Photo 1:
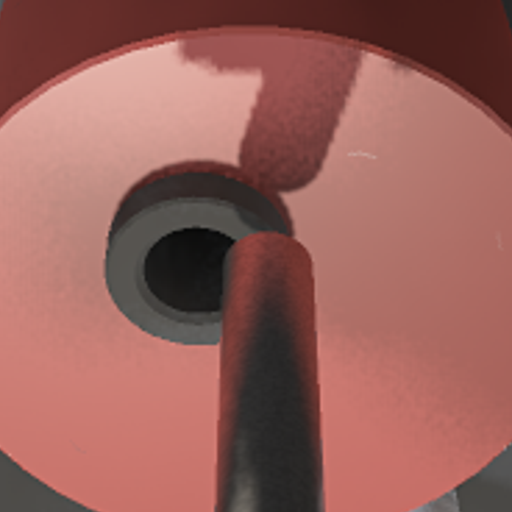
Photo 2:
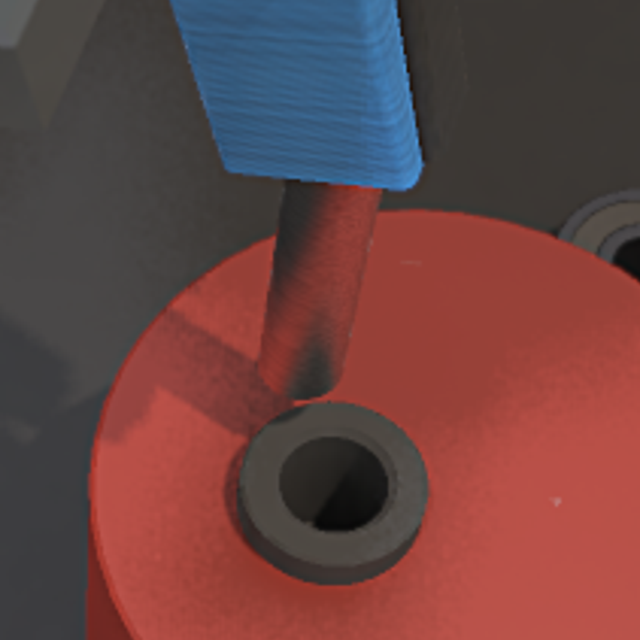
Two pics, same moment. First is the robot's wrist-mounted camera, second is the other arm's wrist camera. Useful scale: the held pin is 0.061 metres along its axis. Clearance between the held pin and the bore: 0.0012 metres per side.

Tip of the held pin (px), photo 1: [267, 268]
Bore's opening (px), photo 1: [197, 276]
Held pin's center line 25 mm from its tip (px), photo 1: [269, 468]
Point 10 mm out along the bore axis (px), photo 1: [193, 343]
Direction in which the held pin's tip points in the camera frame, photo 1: [0.02, -0.53, 0.85]
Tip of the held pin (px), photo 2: [301, 363]
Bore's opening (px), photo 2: [334, 480]
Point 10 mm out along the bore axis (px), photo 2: [346, 426]
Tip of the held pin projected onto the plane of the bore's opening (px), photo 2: [294, 402]
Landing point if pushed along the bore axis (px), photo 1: [267, 222]

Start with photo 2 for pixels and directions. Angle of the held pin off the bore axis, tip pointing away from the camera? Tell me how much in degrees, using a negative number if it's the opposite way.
0

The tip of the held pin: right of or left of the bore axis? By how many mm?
Left, 5.3 mm

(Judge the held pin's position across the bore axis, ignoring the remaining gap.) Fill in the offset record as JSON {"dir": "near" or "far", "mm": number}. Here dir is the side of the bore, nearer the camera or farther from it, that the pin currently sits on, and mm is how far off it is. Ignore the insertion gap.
{"dir": "far", "mm": 7.6}

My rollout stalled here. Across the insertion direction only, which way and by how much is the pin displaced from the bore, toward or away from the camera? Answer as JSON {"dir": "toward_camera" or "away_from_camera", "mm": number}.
{"dir": "away_from_camera", "mm": 7.6}

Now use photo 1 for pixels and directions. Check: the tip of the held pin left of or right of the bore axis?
Right

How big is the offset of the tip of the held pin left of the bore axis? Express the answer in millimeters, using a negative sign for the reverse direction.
-6.6
